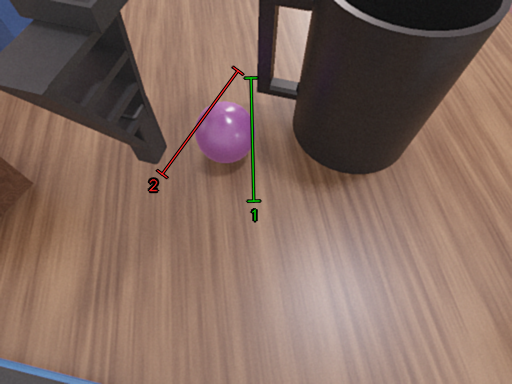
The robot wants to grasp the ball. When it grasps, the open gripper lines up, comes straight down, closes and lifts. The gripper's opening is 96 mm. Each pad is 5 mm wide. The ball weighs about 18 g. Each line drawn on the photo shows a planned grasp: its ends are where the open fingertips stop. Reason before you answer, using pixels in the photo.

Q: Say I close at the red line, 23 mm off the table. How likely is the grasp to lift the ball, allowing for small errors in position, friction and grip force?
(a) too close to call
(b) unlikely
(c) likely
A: Open fingertips: (162, 174) and (237, 70)
Way in: clear.
The fingers overlap it by 9 mm from their tips.
They meet a corner or a slope.
That's too steep for friction to hold.
Answer: b
